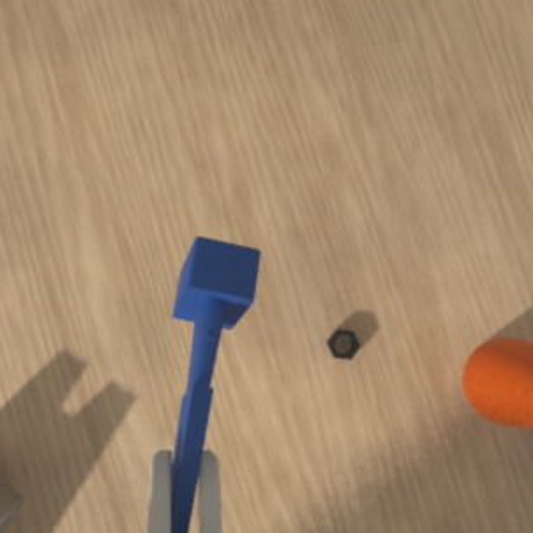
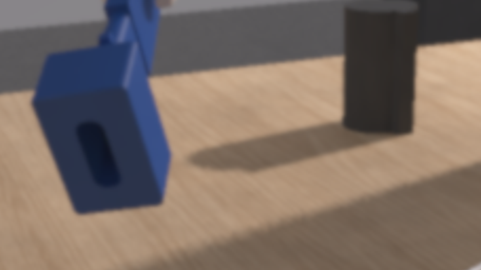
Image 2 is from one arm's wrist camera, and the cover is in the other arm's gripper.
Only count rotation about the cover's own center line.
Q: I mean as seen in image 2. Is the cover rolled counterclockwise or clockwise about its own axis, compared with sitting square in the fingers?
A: Counterclockwise
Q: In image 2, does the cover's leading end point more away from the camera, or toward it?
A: Toward
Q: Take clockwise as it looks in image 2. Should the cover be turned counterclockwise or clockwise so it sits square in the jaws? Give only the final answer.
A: Clockwise
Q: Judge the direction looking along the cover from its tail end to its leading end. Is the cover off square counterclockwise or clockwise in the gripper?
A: Clockwise
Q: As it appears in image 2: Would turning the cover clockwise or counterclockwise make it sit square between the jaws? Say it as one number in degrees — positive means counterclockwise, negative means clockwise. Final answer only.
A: -9
